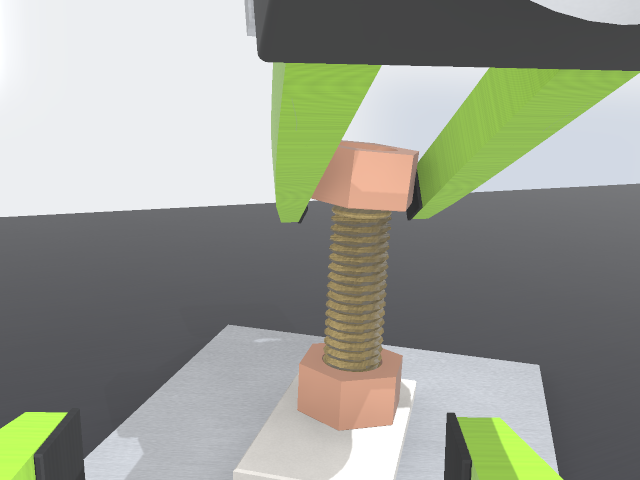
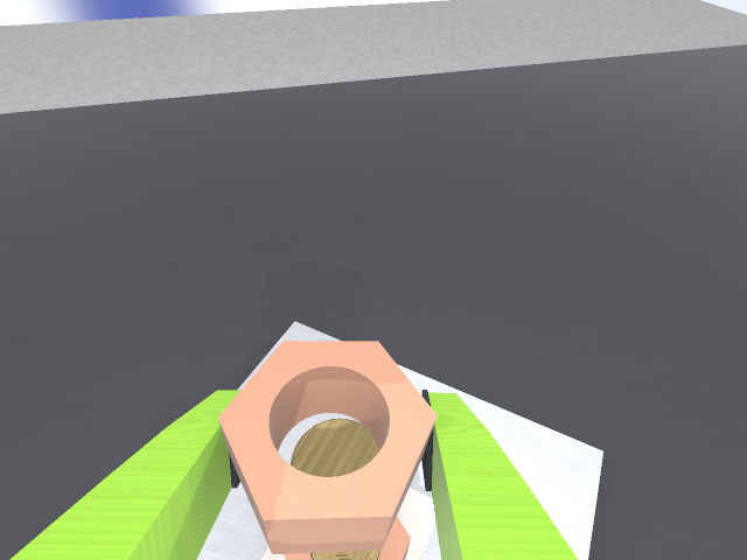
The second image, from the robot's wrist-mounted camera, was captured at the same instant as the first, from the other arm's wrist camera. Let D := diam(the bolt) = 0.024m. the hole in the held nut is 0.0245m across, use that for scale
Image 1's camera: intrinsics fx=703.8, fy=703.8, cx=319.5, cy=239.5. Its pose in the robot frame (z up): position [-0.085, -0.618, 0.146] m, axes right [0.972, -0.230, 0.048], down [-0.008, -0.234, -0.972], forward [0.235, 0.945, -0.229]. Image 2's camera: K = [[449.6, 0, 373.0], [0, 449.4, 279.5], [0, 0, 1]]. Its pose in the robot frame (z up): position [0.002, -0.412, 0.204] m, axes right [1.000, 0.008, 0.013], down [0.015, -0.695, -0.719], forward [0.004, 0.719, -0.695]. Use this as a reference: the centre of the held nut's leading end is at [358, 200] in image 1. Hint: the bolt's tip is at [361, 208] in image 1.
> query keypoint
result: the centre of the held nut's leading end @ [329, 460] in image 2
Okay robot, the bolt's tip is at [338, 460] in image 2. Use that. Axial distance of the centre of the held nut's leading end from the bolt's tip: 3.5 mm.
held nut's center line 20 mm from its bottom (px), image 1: [365, 147]
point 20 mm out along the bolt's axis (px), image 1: [364, 156]
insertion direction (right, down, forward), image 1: [-0.05, 0.97, 0.23]
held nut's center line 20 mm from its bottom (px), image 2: [330, 417]
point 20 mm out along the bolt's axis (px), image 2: [334, 419]
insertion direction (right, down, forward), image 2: [-0.01, 0.72, 0.70]
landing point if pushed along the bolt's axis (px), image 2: [329, 466]
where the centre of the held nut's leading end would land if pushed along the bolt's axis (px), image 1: [358, 208]

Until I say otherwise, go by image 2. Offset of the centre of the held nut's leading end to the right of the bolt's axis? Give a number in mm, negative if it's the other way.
-2.1

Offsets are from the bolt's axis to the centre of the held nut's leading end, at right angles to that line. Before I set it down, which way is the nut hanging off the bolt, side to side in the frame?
Left

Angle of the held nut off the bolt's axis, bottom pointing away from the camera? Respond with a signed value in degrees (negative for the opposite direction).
1

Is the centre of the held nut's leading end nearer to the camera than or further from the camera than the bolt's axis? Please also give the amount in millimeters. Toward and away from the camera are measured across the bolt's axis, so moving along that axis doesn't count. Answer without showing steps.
nearer, 1.1 mm
